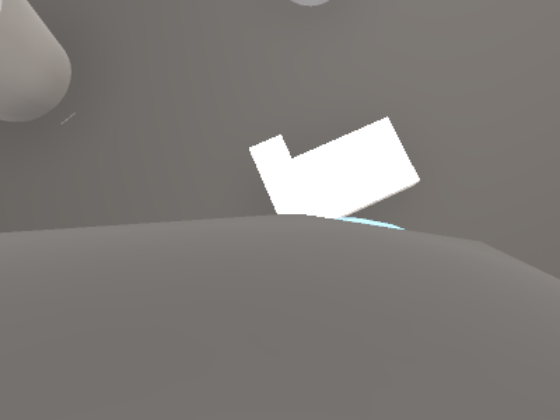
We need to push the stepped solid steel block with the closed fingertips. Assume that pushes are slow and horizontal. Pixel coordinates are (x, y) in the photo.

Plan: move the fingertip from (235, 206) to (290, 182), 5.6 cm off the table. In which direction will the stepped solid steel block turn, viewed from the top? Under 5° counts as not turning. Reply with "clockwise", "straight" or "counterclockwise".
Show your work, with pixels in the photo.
In the photo, it goes mostly right.
The center of mass is at (321, 183). Projected to the push's height, it's at (321, 169).
The push's line passes through the center of mass.
Pushing right, through the center of mass, slides it with almost no turn.
Answer: straight
